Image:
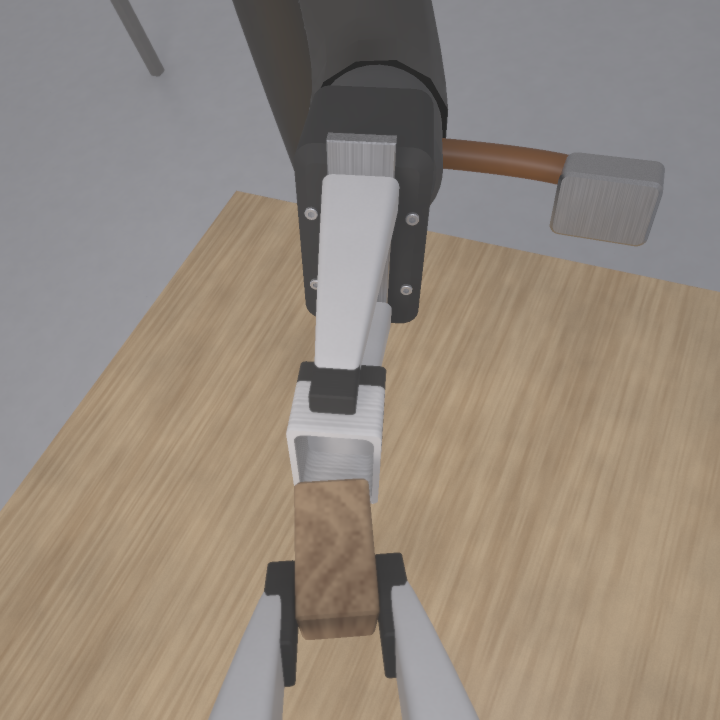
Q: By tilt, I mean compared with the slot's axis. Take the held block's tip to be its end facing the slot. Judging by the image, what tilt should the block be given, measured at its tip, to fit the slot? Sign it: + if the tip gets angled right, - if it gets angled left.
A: 9.9°
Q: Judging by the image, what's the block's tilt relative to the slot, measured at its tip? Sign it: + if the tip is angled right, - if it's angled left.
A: -9.9°
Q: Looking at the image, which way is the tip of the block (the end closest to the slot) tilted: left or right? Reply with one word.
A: left
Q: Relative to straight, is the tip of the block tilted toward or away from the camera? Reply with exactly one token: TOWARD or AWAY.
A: TOWARD
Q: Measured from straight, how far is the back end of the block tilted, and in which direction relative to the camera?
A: 7.5°, away from the camera
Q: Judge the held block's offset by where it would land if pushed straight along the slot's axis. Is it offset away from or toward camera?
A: Away
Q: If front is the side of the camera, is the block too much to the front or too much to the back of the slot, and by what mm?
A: Too much to the back, 2.3 mm.
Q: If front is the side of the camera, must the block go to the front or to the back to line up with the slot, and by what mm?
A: To the front, 2.3 mm.
